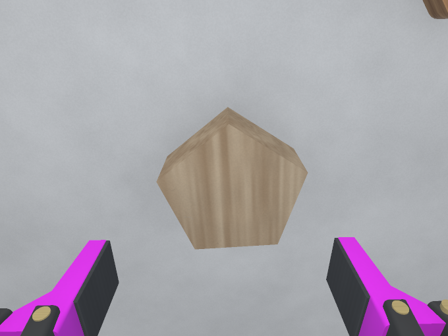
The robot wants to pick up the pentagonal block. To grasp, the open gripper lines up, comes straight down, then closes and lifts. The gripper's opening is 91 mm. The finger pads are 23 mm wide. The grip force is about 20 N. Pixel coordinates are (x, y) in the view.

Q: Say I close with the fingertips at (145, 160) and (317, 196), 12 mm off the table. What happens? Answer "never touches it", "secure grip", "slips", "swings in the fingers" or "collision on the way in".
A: secure grip
